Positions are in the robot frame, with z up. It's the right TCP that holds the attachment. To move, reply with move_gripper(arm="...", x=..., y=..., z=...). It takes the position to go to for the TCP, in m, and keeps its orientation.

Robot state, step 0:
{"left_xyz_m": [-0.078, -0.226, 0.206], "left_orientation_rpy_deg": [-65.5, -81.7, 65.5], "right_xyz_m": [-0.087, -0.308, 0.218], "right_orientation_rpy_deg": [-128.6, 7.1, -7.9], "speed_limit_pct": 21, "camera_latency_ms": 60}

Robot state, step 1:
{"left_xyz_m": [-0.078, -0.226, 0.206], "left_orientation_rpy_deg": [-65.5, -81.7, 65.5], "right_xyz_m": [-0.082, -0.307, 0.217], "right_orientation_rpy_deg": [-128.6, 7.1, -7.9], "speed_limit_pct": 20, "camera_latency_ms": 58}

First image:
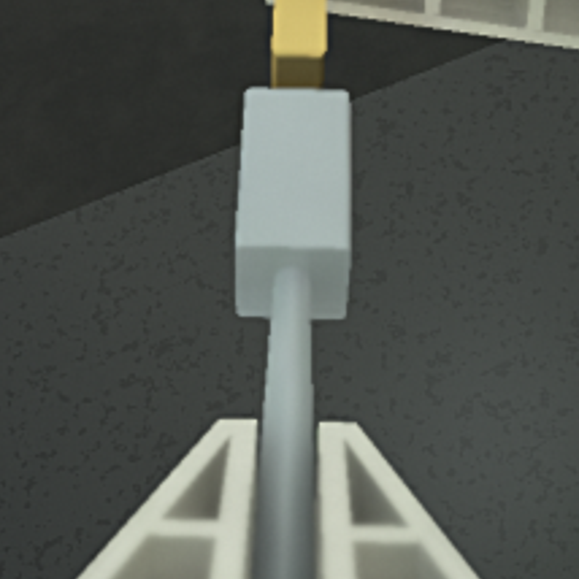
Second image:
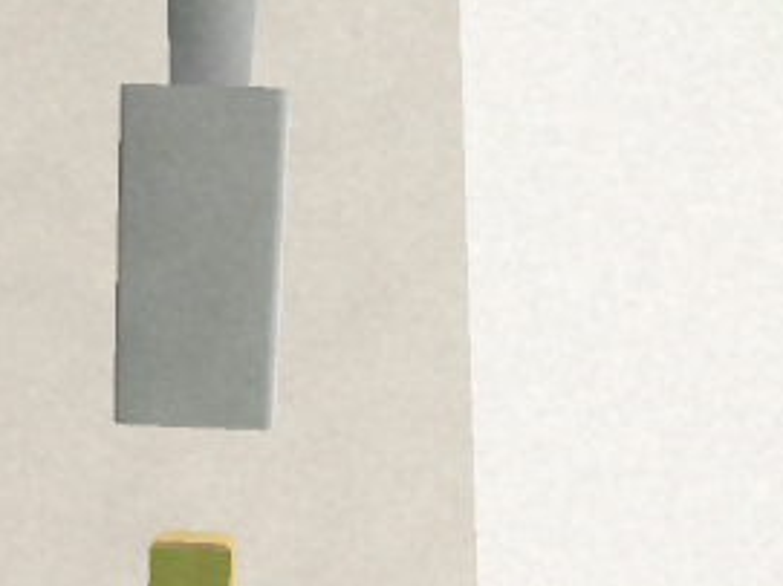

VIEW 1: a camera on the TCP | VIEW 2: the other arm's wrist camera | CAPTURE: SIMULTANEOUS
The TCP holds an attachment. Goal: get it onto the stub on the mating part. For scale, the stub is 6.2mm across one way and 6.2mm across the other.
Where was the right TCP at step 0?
[-0.087, -0.308, 0.218]

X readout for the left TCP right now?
-0.078 m

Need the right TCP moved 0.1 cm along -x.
move_gripper(arm="right", x=-0.083, y=-0.307, z=0.217)
